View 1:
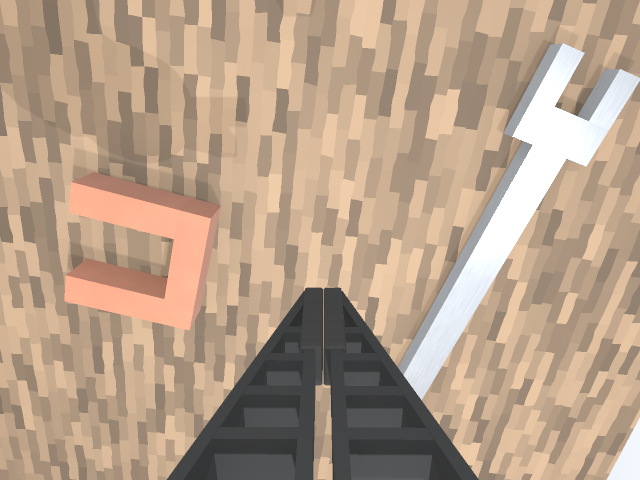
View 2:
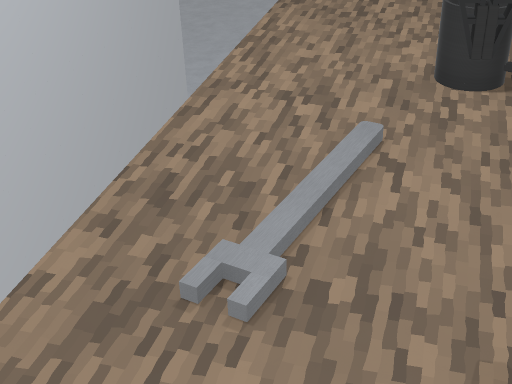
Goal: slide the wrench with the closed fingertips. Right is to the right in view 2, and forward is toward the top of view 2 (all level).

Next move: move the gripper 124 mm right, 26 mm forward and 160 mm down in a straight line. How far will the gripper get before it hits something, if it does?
About 160 mm
